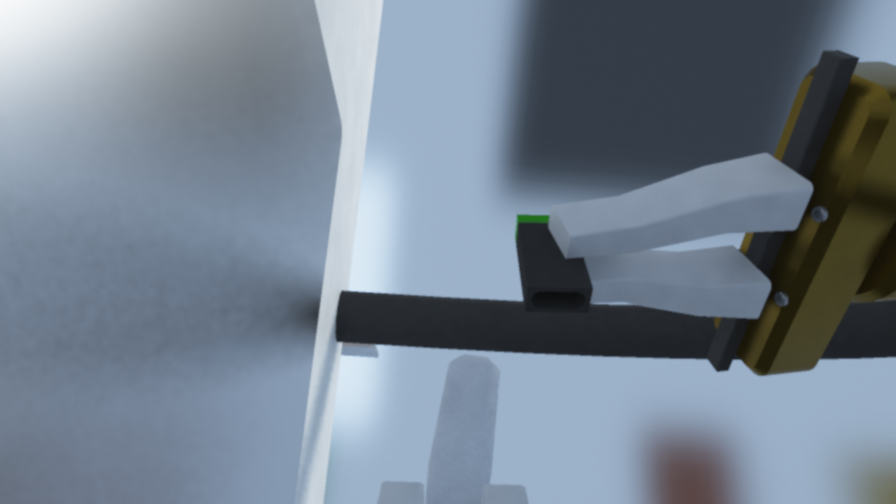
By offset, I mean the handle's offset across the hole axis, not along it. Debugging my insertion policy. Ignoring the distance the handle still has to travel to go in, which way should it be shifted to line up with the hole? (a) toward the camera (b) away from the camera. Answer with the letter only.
a

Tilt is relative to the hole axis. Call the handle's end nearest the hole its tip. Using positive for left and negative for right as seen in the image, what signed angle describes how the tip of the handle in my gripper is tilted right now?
-6°

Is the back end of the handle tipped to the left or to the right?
left

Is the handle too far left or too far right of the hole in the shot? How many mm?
Left, 26.0 mm

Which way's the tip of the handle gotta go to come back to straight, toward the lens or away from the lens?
Toward

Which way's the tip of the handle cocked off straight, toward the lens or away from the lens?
Away

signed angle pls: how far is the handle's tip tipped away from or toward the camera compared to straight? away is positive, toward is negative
+5°
